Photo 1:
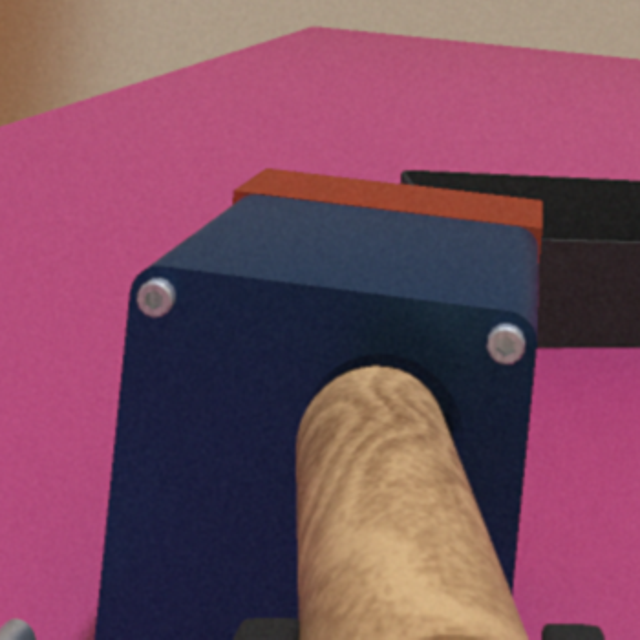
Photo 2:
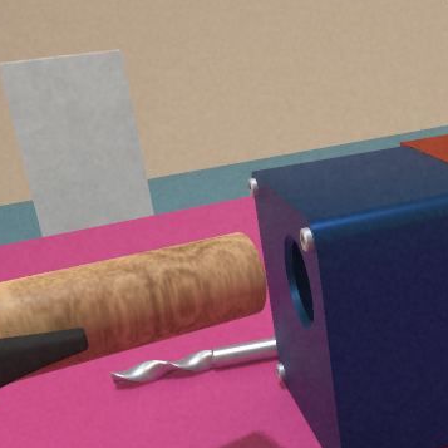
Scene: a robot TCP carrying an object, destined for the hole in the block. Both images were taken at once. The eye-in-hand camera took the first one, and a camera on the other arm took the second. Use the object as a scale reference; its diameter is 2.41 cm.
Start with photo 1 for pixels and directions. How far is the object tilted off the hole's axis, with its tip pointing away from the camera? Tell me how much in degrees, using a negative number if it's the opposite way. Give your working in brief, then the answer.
Tip at (371, 442)
30 mm back along its center line: (391, 546)
If it were straight, that would be at (328, 558)
The difference has a component of 29.7 px towards the camera
At about 7.61 px/mm, that's 29.7 / 7.61 = 3.9 mm
Its tail end leans asin(3.9 / 30) = 7° that way, so its tip points away from the camera
Answer: 7
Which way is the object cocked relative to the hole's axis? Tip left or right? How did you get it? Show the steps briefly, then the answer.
Tip at (371, 442)
30 mm back along its center line: (391, 546)
If it were straight, that would be at (328, 558)
The difference has a component of 55.3 px right
At about 7.73 px/mm, that's 55.3 / 7.73 = 7.2 mm
Its tail end leans asin(7.2 / 30) = 14° that way, so its tip points left
Answer: left
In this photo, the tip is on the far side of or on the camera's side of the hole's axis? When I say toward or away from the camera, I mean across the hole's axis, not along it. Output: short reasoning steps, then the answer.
Photo 1: tip at (371, 442), hole at (382, 436)
Photo 2: tip at (246, 273), hole at (298, 282)
Let g be the gap along the axis, d the offset away from photo 1's camera, and s the offset to the right in photo 1
s ≈ -1.3 mm
In photo 1 it looks 1.5 mm out along the axis: 0.47 g + 0.88 d + 0.01 s = 1.5
In photo 2 it looks 13.9 mm out along the axis: 0.98 g + 0.12 d - 0.17 s = 13.9
Solving: g = 14.7 mm, d = -6.1 mm
Answer: camera's side
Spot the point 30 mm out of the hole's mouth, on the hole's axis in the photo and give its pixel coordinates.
(346, 537)
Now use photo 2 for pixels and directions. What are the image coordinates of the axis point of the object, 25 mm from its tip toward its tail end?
(162, 294)
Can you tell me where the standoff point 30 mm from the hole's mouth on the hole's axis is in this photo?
(196, 304)
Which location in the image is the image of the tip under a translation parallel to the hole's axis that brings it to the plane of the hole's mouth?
(295, 262)
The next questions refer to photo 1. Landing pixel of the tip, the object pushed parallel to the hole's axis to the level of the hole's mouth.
(387, 401)
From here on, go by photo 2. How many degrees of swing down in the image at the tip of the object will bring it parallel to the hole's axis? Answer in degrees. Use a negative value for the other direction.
2
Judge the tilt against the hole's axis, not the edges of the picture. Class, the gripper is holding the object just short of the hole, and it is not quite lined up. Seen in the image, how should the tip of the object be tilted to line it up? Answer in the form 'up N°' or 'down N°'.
down 2°
